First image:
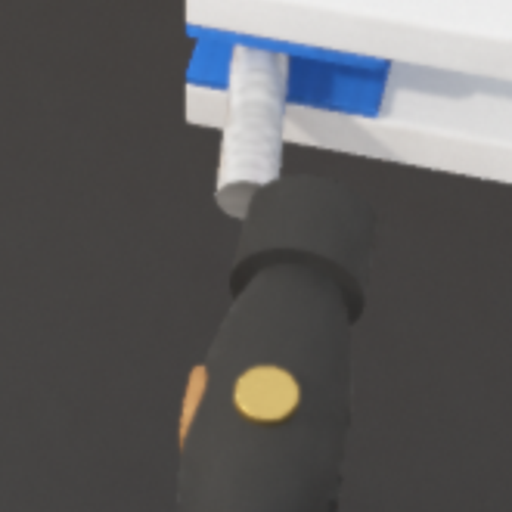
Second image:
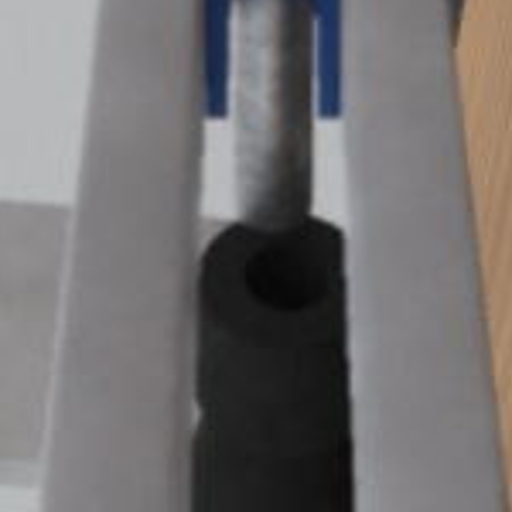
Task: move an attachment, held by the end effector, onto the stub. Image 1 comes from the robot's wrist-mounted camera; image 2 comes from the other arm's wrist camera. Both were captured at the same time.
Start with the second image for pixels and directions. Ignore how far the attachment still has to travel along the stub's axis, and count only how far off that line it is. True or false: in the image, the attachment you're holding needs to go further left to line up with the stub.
True

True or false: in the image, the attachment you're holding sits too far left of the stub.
False

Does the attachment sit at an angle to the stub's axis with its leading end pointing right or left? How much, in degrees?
right, 2.5°

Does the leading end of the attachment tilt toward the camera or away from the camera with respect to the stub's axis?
toward

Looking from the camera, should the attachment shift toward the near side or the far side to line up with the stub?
Far side

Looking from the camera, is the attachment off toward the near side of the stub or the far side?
Near side
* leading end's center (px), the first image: (313, 218)
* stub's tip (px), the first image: (246, 199)
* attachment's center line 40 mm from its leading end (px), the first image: (253, 492)
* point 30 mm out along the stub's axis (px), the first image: (225, 406)
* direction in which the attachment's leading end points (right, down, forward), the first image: [0.20, -0.69, 0.69]
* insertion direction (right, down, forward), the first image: [0.09, -0.74, 0.67]
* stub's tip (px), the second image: (273, 204)
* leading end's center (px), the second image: (286, 276)
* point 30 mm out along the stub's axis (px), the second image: (273, 477)
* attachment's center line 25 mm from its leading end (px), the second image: (274, 487)
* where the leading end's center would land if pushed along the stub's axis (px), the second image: (286, 266)
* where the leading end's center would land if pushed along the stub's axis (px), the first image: (313, 211)

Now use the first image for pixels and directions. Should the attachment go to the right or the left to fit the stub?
It should go to the left.

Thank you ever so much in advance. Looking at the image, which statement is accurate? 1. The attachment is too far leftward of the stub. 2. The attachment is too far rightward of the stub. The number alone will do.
2
